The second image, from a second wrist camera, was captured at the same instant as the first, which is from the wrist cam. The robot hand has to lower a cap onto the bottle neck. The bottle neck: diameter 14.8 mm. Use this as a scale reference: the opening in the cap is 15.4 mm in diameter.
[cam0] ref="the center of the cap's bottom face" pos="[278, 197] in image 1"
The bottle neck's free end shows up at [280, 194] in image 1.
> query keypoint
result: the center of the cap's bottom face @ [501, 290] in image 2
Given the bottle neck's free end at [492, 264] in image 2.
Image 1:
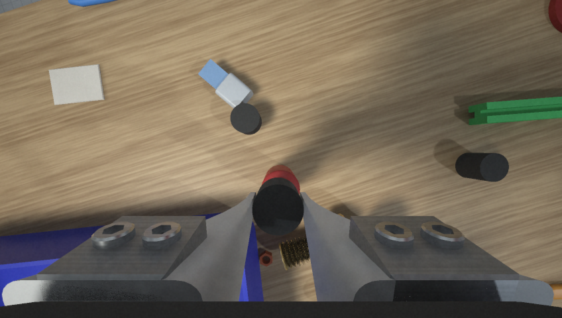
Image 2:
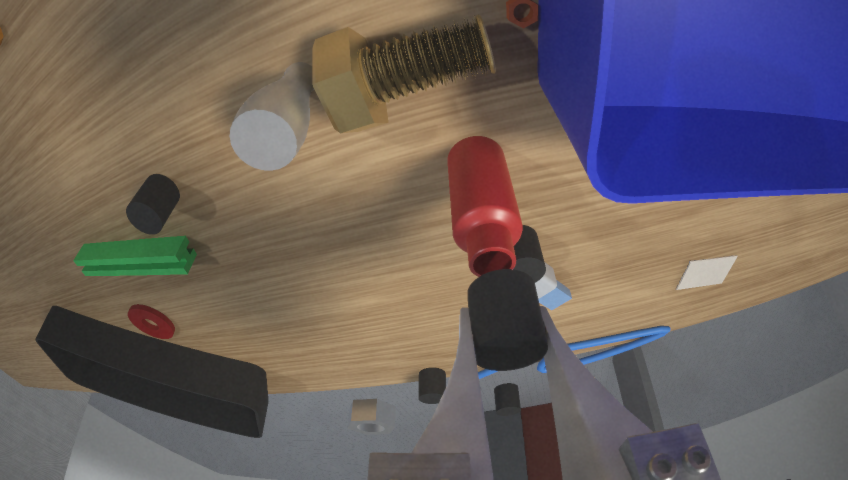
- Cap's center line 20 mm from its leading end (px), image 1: [278, 209]
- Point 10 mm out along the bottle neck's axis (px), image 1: [281, 199]
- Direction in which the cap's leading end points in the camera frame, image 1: [0.00, -0.05, 1.00]
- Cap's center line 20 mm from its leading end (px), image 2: [509, 350]
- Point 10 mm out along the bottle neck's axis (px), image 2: [496, 290]
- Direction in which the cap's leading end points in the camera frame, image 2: [0.00, -0.71, 0.70]
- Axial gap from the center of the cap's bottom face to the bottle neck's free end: 9.8 mm
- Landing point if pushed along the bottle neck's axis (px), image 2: [497, 265]
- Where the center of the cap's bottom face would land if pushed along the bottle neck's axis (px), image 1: [277, 193]
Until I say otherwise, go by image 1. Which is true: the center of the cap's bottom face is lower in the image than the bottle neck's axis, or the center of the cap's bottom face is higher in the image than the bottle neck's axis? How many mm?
Higher, 0.6 mm
